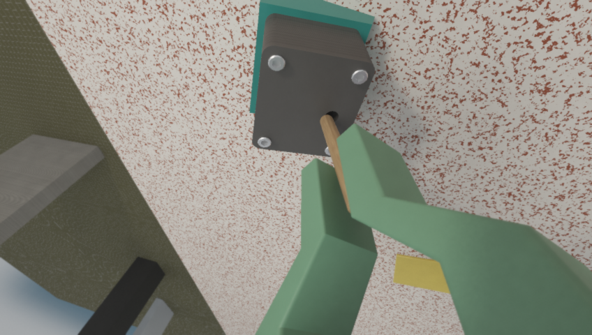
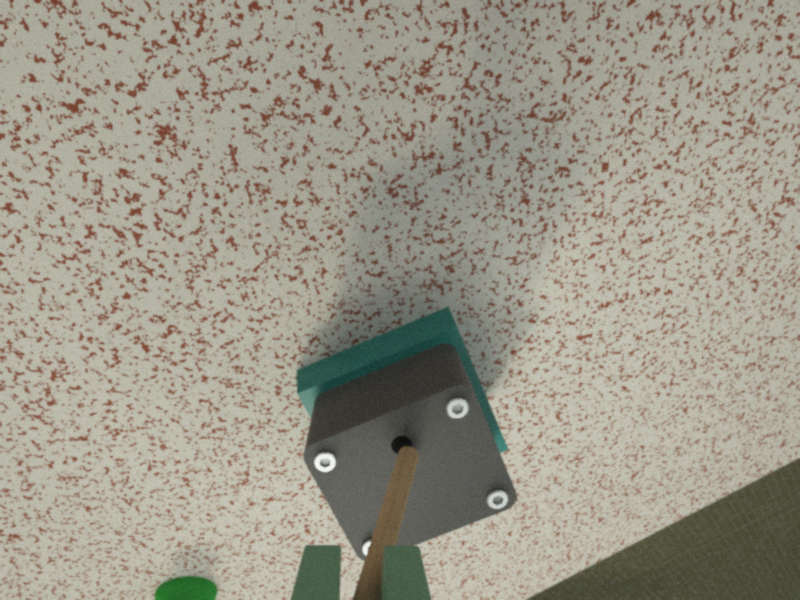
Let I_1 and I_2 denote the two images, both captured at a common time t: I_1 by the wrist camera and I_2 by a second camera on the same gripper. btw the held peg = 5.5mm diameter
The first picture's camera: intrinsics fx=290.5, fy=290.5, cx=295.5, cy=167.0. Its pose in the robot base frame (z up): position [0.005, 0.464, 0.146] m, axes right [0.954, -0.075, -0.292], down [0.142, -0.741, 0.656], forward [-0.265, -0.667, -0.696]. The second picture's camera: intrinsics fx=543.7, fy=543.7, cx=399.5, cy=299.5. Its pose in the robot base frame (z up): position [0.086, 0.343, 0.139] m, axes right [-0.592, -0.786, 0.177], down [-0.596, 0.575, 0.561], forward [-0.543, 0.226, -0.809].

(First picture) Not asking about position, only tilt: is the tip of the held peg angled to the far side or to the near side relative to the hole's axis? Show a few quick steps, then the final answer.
If it were straight, the held peg would be seen about 39° from end-on
It's seen about 21° from end-on
Its rear end leans 39 - 21 = 18° to the near side, so its tip points to the far side
Answer: Far side

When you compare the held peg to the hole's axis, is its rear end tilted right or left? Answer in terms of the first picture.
Right
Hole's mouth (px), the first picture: [331, 116]
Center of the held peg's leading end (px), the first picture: [326, 120]
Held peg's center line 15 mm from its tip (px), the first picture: [331, 134]
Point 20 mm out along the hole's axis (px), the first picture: [337, 149]
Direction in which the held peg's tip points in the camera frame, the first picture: [-0.04, -0.48, 0.88]
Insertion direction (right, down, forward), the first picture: [-0.03, -0.73, 0.68]
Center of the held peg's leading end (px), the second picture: [409, 453]
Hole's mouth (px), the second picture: [401, 445]
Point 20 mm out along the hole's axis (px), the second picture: [406, 492]
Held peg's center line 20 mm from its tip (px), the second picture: [392, 512]
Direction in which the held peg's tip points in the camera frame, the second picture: [0.21, -0.44, 0.87]
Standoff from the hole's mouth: 1.7 mm
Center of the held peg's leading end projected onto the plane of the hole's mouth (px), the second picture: [408, 449]
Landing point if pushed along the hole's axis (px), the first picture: [326, 118]
